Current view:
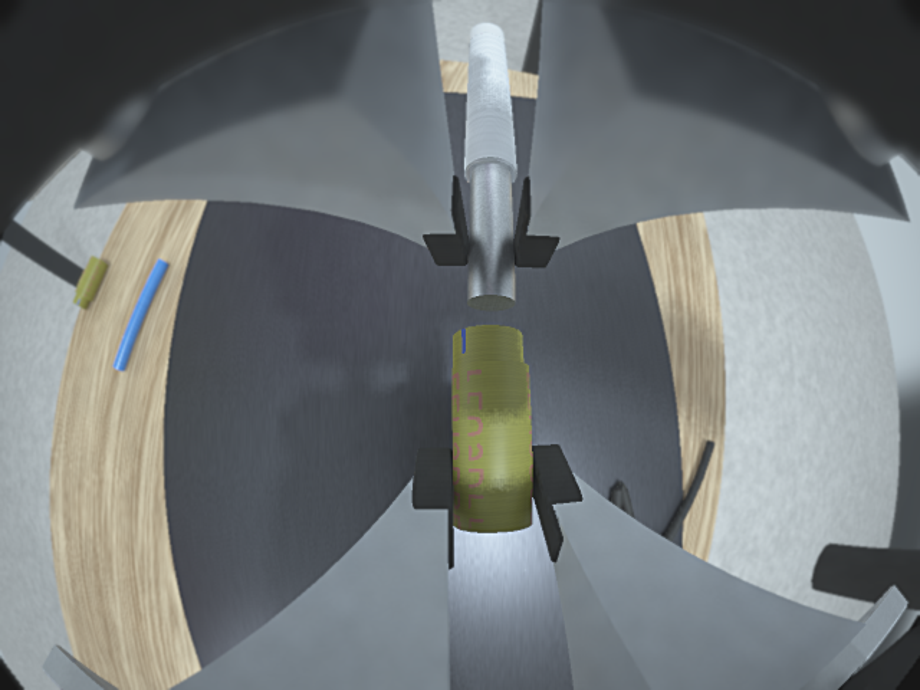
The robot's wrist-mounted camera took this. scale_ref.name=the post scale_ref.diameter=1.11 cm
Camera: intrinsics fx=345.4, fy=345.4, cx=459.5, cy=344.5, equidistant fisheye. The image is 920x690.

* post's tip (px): [491, 303]
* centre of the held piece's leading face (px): [487, 335]
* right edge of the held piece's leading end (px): [521, 334]
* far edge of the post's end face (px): [491, 311]
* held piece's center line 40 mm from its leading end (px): [490, 501]
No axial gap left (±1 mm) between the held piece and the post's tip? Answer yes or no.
no
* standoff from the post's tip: 5 mm
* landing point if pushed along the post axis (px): [487, 314]
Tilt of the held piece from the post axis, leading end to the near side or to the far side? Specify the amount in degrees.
far side, 2 deg
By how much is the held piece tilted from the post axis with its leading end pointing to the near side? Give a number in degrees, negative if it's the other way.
-2
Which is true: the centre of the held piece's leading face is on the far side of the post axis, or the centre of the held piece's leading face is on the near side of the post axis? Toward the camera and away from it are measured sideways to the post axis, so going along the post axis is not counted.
far side
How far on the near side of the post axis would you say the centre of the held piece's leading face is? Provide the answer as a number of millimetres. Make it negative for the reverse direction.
-8
